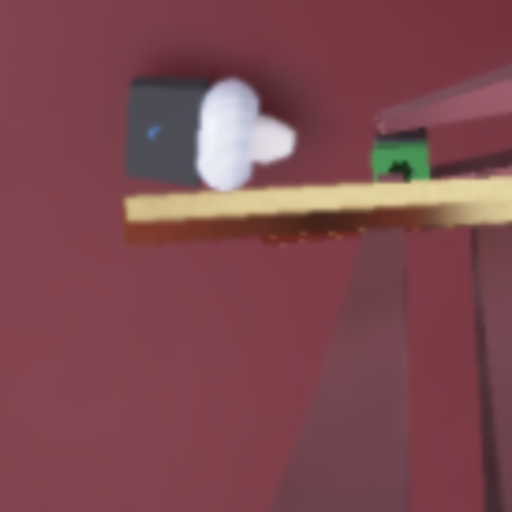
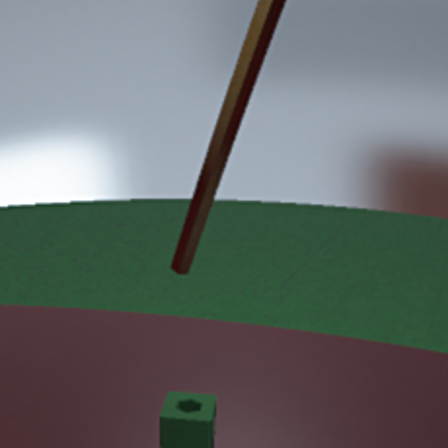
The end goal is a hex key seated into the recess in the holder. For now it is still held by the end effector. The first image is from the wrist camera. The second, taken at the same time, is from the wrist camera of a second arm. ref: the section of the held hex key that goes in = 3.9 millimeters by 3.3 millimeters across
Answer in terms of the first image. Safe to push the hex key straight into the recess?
Not yet. Swing the hex key's rear end 19 deg left and 16 deg down in the image, pivoting on its tip. Shift the hex key 18.8 mm right and 4.9 mm up in the image. Then guide it straight in.
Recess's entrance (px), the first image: (400, 173)
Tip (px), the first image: (269, 233)
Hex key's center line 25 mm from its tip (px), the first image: (314, 227)
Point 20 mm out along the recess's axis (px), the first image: (399, 205)
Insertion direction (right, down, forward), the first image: [-0.01, -0.29, 0.96]
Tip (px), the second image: (179, 268)
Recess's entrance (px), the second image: (189, 405)
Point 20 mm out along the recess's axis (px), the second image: (192, 285)
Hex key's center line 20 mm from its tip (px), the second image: (211, 174)
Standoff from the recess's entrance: 16.7 mm
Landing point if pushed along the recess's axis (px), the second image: (178, 354)
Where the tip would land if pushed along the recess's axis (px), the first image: (281, 204)
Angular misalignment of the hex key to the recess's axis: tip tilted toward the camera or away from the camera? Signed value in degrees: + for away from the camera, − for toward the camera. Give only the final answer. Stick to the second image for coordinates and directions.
22
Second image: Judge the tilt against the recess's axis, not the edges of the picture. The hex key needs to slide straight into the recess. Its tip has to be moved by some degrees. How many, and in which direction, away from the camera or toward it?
22 degrees, toward the camera.
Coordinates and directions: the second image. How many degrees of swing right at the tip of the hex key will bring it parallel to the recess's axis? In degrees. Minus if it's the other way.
13
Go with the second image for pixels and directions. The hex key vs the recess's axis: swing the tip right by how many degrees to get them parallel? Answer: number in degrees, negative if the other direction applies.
13
